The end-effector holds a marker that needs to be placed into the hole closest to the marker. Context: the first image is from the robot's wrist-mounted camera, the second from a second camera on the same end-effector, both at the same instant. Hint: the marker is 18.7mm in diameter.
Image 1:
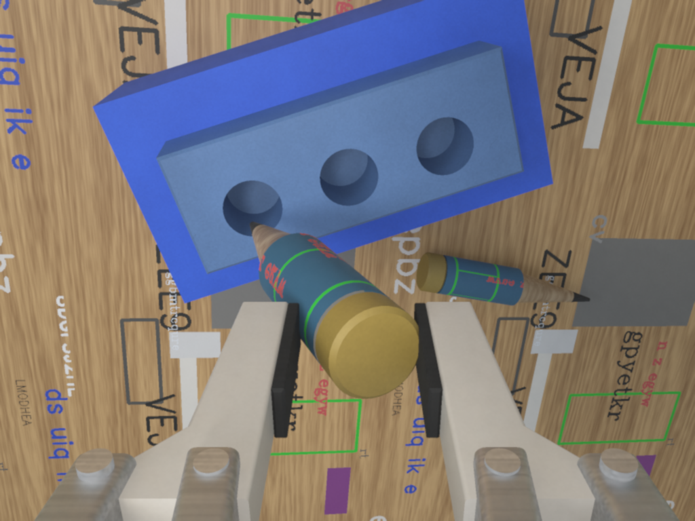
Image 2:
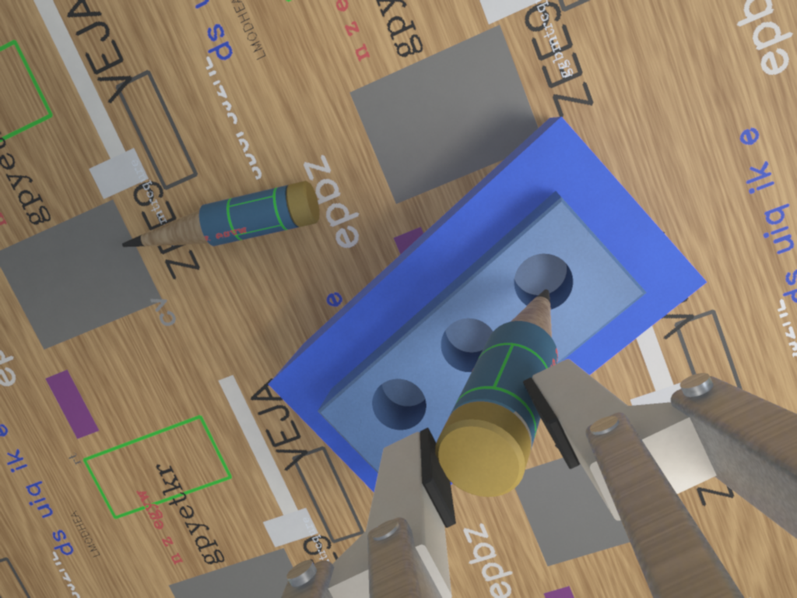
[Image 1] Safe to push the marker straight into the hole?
Not yet. Tilt the marker's back end 15° to the left and 5° away from the viewer, pivoting on its leading end. Then slide it straight in.
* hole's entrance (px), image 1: [252, 208]
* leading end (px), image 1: [252, 224]
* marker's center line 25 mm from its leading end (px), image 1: [276, 249]
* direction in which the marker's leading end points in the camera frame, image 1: [-0.40, -0.31, 0.86]
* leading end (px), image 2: [546, 292]
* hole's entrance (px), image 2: [543, 282]
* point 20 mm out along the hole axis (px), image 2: [547, 296]
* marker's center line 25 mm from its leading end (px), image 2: [532, 326]
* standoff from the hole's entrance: 14.3 mm
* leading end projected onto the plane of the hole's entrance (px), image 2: [543, 282]
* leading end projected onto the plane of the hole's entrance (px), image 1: [252, 209]
